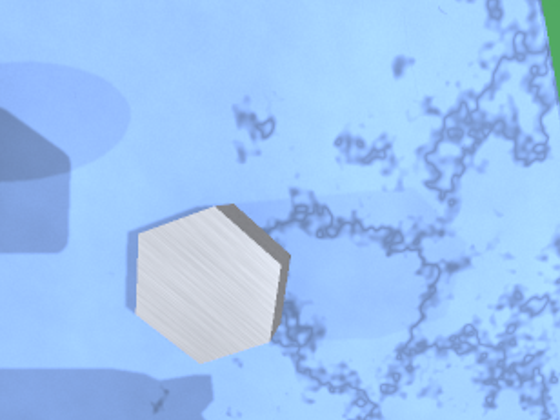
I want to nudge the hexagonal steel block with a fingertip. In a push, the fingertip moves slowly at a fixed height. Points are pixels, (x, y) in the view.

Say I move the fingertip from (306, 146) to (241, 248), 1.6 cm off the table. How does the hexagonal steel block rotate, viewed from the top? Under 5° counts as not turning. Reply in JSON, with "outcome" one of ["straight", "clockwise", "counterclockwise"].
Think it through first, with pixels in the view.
In the view, it goes mostly down.
The center of mass is at (216, 283).
The push's line passes through the center of mass.
Pushing down, through the center of mass, slides it with almost no turn.
Answer: {"outcome": "straight"}
